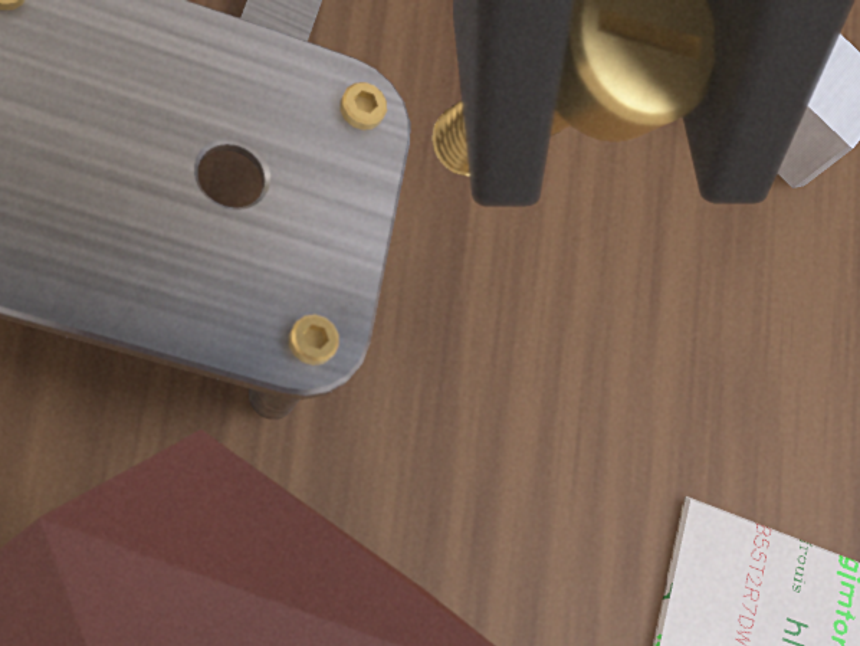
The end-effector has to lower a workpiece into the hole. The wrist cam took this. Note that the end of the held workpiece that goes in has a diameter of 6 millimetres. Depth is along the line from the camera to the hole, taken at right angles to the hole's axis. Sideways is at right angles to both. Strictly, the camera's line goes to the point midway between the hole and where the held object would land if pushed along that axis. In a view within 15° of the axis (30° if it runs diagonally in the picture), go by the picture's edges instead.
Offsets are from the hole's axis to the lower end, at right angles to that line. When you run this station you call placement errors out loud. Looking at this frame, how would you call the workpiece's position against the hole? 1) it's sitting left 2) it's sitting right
2
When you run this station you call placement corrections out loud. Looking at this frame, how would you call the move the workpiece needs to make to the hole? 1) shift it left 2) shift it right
1
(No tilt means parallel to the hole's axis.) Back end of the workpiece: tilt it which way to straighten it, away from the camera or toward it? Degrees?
Away from the camera, 9.9°
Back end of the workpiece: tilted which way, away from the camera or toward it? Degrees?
Toward the camera, 9.9°
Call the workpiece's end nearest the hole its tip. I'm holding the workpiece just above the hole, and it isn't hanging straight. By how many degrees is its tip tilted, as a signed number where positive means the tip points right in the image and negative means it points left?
-10.2°
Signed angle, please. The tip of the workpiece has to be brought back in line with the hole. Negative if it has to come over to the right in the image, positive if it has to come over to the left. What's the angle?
-10.2°
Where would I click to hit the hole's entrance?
(232, 173)
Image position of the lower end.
(462, 141)
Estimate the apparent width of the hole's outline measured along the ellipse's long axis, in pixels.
70 px
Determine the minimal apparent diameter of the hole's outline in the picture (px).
61 px
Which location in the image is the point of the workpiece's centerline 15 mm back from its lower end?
(546, 93)
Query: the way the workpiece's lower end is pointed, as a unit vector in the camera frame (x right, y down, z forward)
[-0.35, -0.01, 0.94]
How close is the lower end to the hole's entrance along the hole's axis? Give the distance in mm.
17.5 mm
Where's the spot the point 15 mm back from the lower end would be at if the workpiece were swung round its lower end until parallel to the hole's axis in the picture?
(532, 46)
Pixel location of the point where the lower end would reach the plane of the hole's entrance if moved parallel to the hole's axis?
(398, 227)
